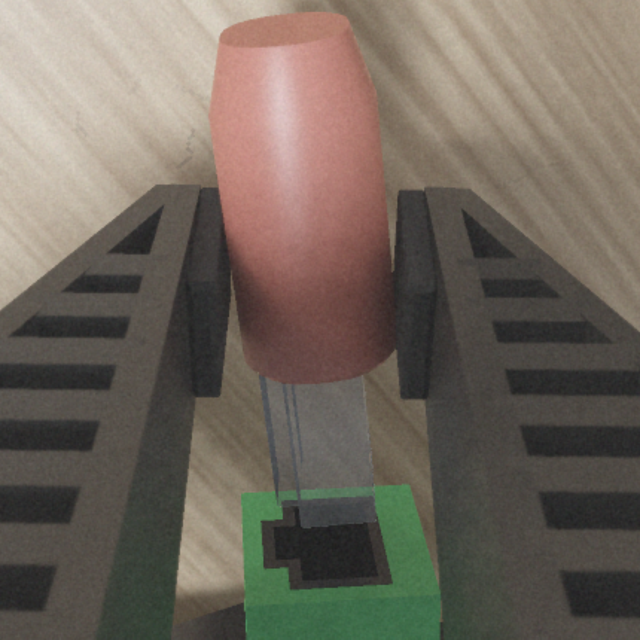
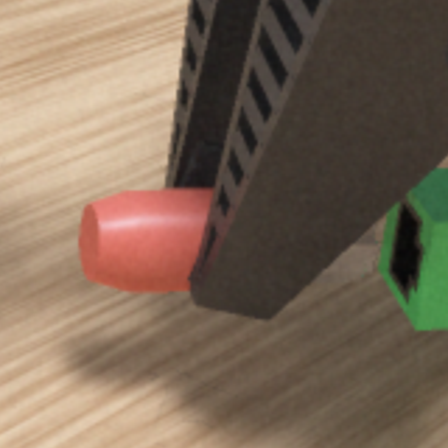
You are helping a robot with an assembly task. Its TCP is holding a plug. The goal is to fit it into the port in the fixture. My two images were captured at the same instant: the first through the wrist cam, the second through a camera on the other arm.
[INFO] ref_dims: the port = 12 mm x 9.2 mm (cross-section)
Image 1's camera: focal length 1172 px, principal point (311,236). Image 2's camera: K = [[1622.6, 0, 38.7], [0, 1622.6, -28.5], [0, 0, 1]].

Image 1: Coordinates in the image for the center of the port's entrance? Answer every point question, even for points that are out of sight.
(334,540)
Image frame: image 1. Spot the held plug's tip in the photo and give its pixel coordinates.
(337,487)
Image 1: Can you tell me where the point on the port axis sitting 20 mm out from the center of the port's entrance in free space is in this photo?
(333,351)
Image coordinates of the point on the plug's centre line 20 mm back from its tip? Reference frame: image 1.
(315,293)
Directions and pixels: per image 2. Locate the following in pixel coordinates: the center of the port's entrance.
(404,247)
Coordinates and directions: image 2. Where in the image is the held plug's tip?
(362,237)
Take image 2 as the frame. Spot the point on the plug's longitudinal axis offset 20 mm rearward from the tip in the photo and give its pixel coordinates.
(238,239)
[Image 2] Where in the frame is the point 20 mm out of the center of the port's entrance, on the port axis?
(277,247)
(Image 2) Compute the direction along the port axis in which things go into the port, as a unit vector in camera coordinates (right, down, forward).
[0.99, 0.02, 0.15]
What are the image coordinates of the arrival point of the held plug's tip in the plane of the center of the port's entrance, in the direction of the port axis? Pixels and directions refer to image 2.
(406,236)
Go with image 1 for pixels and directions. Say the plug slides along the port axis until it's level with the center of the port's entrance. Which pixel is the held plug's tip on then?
(338,550)
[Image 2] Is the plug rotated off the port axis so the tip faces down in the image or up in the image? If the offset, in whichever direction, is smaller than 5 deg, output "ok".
ok
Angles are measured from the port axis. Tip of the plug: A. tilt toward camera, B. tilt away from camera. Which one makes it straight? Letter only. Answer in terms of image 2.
A
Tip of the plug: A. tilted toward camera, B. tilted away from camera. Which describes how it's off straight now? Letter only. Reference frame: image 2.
B
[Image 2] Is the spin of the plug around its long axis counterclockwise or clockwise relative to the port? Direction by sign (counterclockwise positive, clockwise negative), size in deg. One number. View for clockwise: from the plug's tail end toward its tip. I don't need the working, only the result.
-5
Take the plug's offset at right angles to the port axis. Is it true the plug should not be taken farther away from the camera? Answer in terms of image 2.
No
